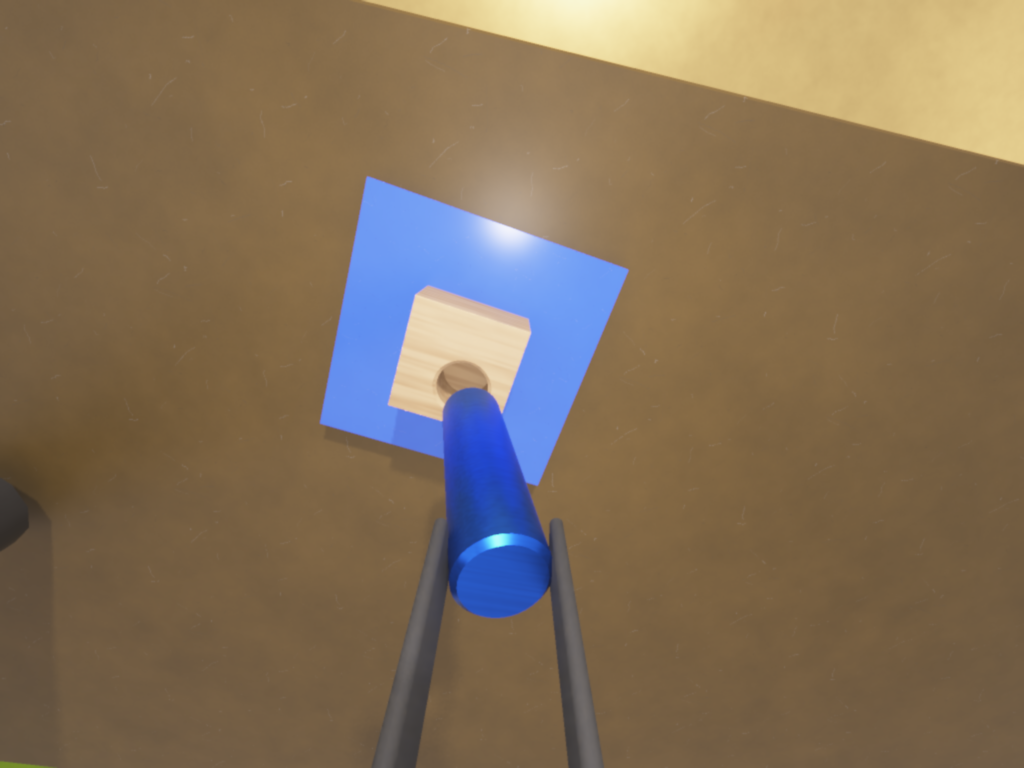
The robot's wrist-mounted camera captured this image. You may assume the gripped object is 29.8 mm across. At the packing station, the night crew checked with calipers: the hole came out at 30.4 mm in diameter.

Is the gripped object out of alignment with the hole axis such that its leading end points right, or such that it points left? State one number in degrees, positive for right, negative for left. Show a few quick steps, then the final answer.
Leading end at (471, 412)
50 mm back along its center line: (480, 462)
If it were straight, that would be at (460, 464)
The difference has a component of 19.7 px right
At about 2.43 px/mm, that's 19.7 / 2.43 = 8.1 mm
Its back end leans asin(8.1 / 50) = 9° that way, so its leading end points left
Final answer: -9
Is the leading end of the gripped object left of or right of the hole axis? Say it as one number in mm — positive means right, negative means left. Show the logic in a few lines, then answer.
Leading end at (471, 412), hole at (461, 388)
Gap along the axis ≈ 27.6 mm
Pushed straight in, it lands at (475, 392)
Its miss has a component of 14.2 px right
Scale that way ≈ 1.72 px/mm
Offset = 14.2 / 1.72 = 8.3 mm
Final answer: 8.3
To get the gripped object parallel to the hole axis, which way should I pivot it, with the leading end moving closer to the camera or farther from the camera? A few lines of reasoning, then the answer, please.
Leading end at (471, 412)
50 mm back along its center line: (480, 462)
If it were straight, that would be at (460, 464)
The difference has a component of 5.1 px closer to the camera
At about 2.1 px/mm, that's 5.1 / 2.1 = 2.4 mm
Its back end leans asin(2.4 / 50) = 3° that way, so its leading end points farther from the camera
Final answer: closer
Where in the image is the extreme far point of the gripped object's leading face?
(465, 434)
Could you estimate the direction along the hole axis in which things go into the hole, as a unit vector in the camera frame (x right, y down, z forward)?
[0.00, -0.36, 0.93]
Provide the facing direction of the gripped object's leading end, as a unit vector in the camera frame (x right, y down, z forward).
[-0.17, -0.35, 0.92]
